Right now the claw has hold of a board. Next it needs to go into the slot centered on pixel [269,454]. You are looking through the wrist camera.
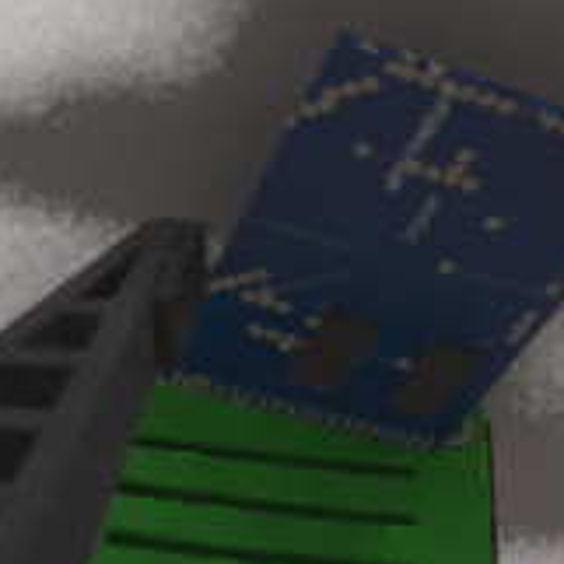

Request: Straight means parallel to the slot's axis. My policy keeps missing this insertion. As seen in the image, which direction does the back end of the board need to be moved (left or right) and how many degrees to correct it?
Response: Left, 14 degrees
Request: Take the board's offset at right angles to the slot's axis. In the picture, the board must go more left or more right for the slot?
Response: More left
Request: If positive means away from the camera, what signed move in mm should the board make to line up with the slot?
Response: -4 mm
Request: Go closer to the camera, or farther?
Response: Closer.
